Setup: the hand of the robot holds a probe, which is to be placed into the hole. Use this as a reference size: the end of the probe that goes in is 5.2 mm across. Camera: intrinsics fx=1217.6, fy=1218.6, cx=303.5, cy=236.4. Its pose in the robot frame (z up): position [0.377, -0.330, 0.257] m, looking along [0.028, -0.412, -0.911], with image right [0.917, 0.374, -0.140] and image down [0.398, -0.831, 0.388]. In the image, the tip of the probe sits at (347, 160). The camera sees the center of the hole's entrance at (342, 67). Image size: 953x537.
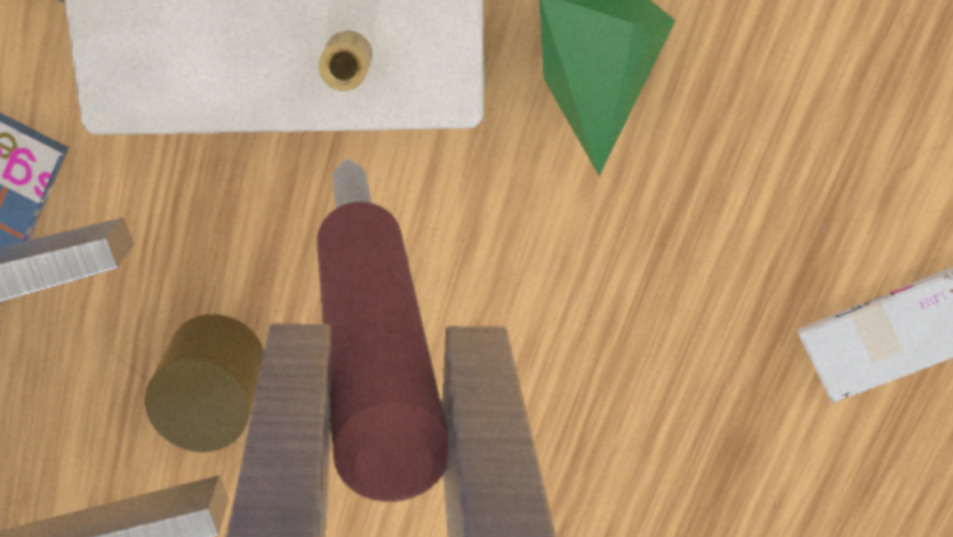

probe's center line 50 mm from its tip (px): (370, 311)
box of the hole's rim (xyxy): [328, 52, 357, 81]
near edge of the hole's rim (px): (347, 53)
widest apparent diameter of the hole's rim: 30 px
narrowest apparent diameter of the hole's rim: 29 px
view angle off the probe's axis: 21°
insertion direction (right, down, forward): [0.14, -0.39, 0.91]
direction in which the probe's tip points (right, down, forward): [-0.02, -0.41, 0.91]
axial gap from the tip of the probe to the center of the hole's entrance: 46.7 mm
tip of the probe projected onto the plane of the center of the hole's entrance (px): (373, 78)
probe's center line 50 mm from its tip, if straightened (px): (301, 301)
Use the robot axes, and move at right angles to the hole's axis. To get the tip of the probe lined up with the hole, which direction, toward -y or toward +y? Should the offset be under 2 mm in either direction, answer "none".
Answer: none
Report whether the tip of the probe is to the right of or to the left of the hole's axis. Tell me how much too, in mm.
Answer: right, 6.2 mm
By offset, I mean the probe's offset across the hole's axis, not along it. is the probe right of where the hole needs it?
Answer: yes
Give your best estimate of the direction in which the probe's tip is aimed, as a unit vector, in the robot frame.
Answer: [-0.16, -0.04, -0.99]
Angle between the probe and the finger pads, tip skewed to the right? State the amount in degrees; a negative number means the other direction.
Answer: -4
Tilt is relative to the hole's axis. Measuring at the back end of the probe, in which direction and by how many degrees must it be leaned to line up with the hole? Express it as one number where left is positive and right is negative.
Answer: +9°
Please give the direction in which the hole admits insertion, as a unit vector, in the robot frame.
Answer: [0.00, 0.00, -1.00]
